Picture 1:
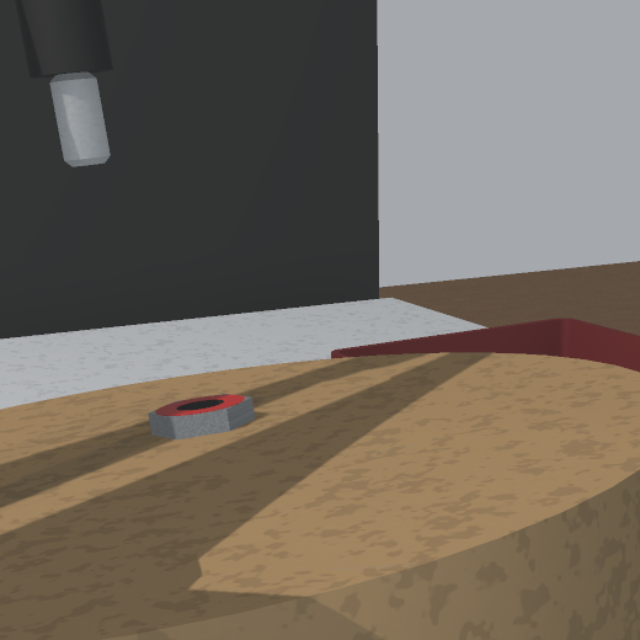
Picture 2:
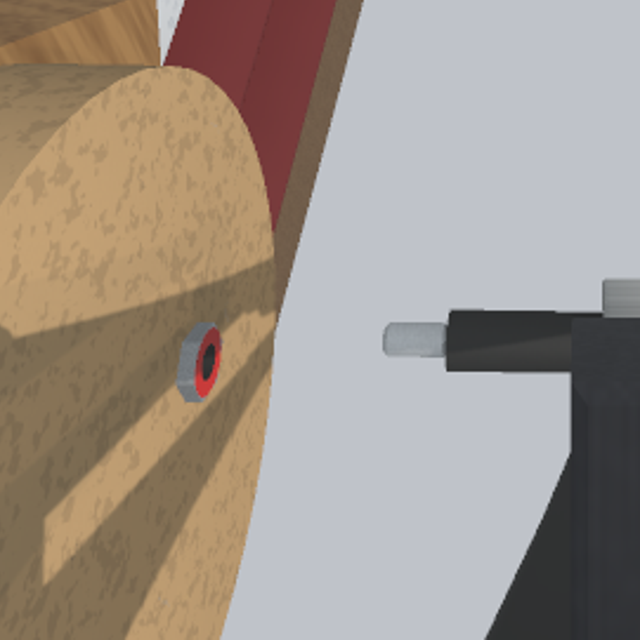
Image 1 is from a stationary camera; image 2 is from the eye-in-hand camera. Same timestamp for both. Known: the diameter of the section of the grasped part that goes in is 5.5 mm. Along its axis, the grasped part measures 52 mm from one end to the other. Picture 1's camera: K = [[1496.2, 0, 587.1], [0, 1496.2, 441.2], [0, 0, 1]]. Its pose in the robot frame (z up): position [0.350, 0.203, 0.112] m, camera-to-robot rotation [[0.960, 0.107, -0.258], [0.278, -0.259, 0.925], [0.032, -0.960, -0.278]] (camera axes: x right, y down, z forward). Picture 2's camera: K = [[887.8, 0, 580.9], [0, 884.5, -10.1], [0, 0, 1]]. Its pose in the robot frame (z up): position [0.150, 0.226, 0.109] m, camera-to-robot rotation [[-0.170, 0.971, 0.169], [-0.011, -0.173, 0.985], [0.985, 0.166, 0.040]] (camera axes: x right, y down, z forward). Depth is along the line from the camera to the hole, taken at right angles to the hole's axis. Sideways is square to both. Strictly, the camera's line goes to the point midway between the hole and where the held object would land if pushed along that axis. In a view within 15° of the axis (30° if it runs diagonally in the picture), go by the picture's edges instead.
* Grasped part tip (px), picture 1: (88, 164)
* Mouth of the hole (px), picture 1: (200, 405)
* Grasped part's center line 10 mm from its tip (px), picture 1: (73, 82)
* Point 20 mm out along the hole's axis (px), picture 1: (172, 251)
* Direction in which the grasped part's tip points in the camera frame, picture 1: [0.11, 0.97, 0.23]
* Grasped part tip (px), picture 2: (384, 339)
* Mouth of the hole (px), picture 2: (208, 361)
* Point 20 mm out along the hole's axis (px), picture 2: (322, 363)
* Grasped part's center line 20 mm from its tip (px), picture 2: (501, 340)
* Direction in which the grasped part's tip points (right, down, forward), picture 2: [-1.00, -0.02, -0.02]
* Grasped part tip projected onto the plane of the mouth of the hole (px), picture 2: (197, 336)
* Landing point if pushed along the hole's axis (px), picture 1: (135, 414)
